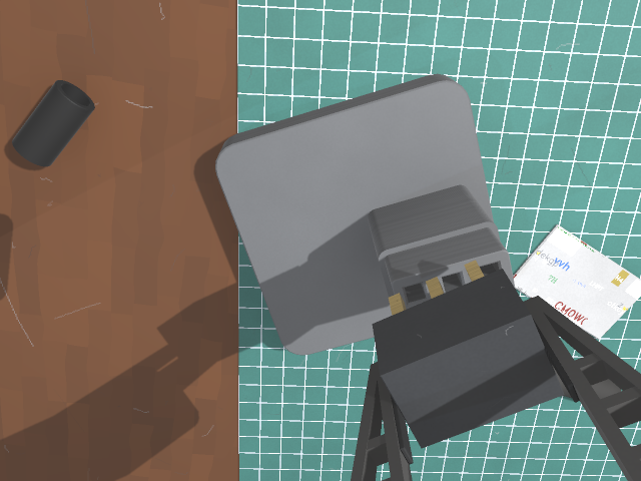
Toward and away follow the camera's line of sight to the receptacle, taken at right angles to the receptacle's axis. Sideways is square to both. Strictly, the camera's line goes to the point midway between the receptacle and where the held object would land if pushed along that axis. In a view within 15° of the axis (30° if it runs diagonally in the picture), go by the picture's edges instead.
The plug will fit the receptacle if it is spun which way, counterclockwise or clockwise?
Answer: clockwise
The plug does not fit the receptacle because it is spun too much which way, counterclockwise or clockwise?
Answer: counterclockwise
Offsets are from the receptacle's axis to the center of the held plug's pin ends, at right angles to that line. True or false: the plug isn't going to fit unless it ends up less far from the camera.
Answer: False
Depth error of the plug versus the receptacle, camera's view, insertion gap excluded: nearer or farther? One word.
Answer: nearer
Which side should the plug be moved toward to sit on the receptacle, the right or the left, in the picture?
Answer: right
